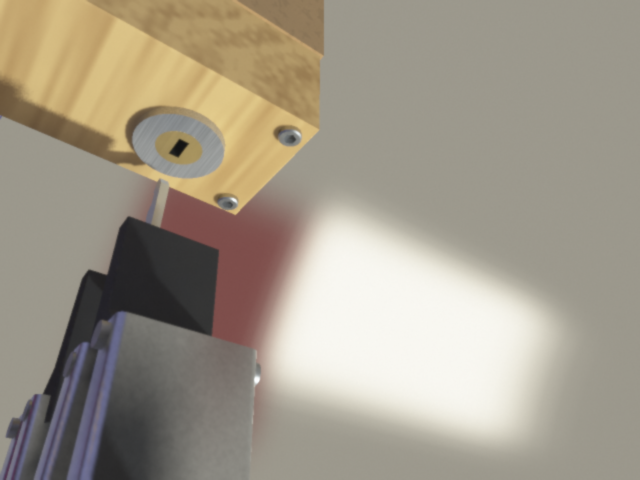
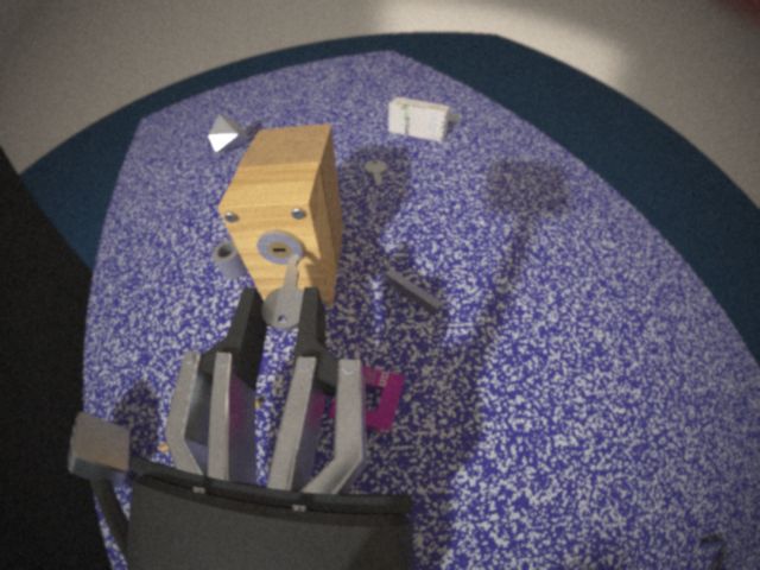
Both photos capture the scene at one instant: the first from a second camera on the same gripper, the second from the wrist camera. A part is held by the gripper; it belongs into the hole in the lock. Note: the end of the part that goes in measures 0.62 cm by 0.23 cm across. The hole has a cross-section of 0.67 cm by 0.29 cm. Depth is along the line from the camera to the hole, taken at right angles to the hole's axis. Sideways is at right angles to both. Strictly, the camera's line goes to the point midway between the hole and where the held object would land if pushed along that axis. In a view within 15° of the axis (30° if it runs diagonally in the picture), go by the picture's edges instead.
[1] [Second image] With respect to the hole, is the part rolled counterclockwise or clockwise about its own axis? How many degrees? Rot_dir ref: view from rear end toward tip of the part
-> 0°
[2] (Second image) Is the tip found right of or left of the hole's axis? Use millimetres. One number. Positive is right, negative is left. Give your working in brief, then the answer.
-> Tip at (296, 255), hole at (279, 250)
Gap along the axis ≈ 4.4 mm
Pushed straight in, it lands at (298, 248)
Its miss has a component of 17.8 px right
Scale that way ≈ 2.02 px/mm
Offset = 17.8 / 2.02 = 8.8 mm
Final answer: 8.8
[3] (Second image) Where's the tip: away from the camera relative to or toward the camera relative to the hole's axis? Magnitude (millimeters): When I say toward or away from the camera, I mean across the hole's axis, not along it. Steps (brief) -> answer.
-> The second image: tip at (296, 255), hole at (279, 250)
The first image: tip at (162, 181), hole at (178, 148)
Let g be the gap along the axis, d the offset away from the second image's camera, and s the offset to the right in the second image
s ≈ 8.8 mm
In the second image it looks 0.6 mm out along the axis: 0.77 g + 0.63 d - 0.02 s = 0.6
In the first image it looks 9.7 mm out along the axis: 0.73 g - 0.43 d + 0.54 s = 9.7
Solving: g = 4.4 mm, d = -4.1 mm
Final answer: Toward, 4.1 mm
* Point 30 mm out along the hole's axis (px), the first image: (158, 241)
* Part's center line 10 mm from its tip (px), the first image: (155, 210)
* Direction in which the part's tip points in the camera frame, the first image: [0.01, -0.81, 0.59]
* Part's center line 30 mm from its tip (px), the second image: (285, 310)
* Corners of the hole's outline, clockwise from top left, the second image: (272, 248), (285, 247), (286, 251), (273, 252)
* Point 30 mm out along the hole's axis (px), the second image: (266, 301)
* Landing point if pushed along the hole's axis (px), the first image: (165, 169)
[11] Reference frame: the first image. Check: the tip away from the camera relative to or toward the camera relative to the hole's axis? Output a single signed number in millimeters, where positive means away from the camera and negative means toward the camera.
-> 9.5
